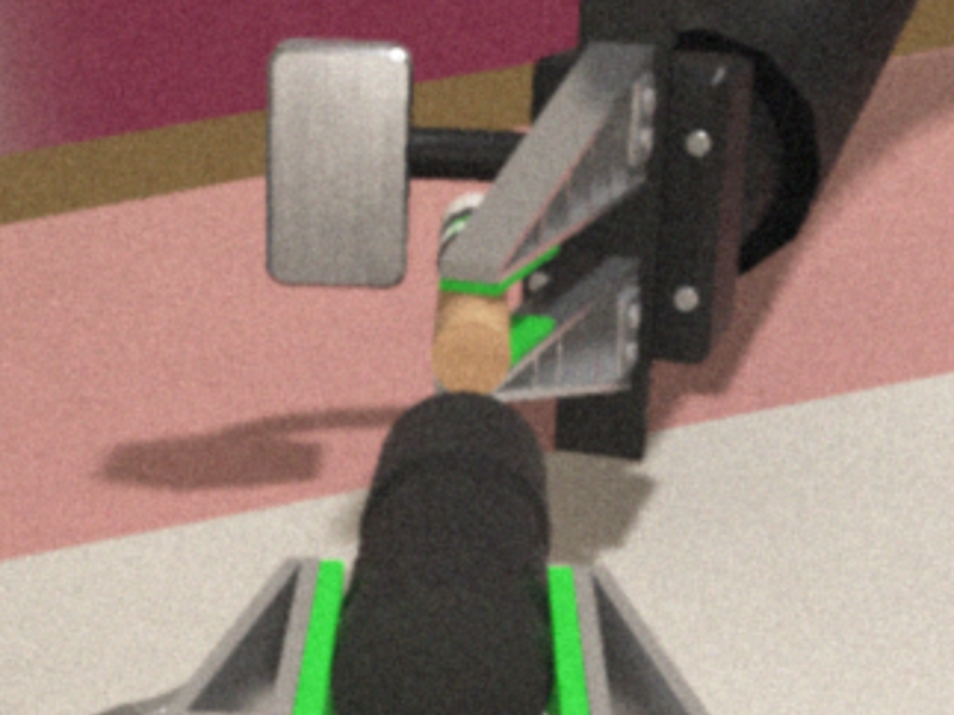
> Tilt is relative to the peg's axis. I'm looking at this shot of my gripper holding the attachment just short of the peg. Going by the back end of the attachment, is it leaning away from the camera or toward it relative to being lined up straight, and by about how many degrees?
Toward the camera, 5°
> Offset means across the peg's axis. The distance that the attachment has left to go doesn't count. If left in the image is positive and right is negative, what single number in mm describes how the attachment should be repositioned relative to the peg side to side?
-1 mm
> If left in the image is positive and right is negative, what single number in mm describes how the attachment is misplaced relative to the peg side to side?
+1 mm
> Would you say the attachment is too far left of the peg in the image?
Yes
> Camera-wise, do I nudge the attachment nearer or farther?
farther
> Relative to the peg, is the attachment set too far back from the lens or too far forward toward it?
Too far forward toward the lens, 7 mm.
